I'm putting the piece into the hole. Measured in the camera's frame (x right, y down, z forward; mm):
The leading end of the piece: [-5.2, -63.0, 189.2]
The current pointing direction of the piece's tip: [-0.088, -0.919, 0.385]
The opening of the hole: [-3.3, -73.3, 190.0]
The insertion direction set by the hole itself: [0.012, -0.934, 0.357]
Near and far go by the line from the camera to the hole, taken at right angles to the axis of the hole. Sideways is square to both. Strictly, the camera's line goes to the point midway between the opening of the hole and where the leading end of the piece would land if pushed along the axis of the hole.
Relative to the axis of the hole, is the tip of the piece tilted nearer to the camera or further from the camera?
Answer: Further
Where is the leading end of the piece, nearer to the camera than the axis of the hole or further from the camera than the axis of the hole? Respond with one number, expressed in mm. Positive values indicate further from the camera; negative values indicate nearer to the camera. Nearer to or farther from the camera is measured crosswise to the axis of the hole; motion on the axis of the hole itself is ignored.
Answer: 3.1
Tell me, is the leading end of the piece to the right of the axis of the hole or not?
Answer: No
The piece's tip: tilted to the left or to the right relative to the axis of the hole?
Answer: Left
